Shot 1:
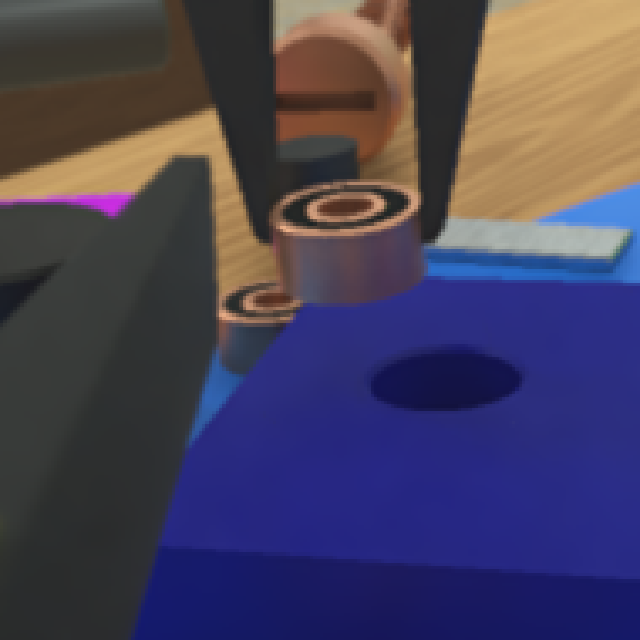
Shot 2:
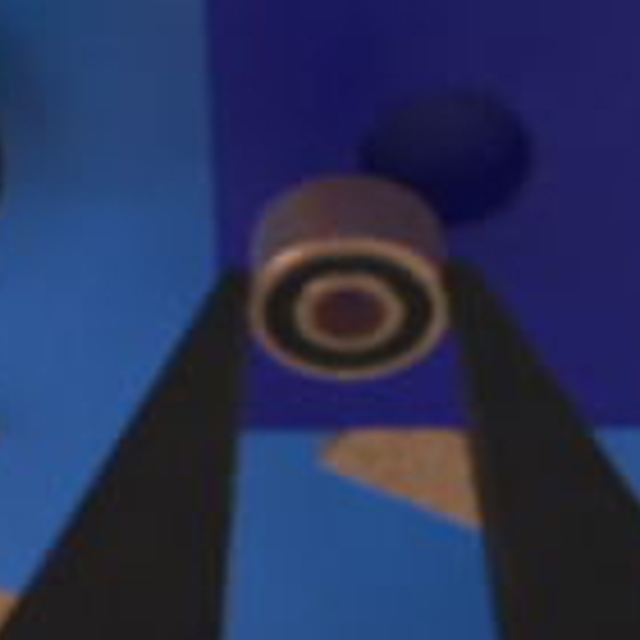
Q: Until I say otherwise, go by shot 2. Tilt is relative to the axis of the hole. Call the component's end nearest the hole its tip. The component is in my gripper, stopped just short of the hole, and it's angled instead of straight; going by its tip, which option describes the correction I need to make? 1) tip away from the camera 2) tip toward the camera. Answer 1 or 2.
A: 1
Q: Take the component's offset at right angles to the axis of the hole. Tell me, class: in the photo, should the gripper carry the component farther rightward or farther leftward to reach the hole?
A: It should carry it farther rightward.
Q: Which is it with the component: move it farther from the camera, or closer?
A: Move it farther from the camera, 2 mm.
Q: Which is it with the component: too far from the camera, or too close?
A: Too close to the camera, 2 mm.
